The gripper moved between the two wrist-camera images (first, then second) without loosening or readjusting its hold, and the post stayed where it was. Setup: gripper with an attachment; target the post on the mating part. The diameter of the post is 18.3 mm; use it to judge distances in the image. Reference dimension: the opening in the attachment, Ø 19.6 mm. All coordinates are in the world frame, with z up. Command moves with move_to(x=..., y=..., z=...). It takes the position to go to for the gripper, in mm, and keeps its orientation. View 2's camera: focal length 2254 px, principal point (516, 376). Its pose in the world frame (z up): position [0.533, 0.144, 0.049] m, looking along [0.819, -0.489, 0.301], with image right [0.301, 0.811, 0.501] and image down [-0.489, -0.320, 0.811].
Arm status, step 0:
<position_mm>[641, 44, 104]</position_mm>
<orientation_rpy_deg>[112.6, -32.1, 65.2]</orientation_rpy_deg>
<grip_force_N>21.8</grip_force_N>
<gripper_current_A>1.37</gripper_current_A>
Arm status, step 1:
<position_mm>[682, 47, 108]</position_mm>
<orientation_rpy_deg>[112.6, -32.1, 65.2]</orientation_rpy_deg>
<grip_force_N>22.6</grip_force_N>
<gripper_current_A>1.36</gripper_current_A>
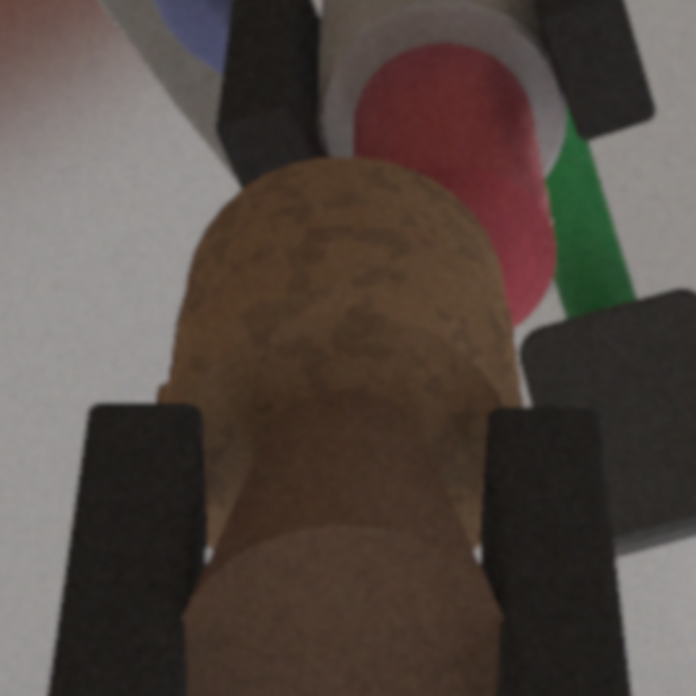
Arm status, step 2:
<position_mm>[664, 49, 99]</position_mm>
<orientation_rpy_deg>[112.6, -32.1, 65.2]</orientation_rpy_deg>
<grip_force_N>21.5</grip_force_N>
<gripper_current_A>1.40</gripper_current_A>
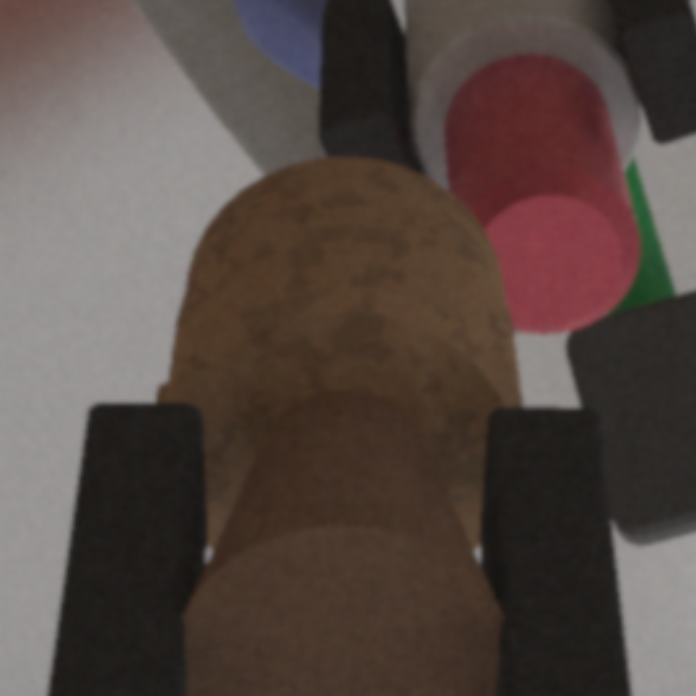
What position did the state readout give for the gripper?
[664, 49, 99]
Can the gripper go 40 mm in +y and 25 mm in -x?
move_to(x=639, y=89, z=99)
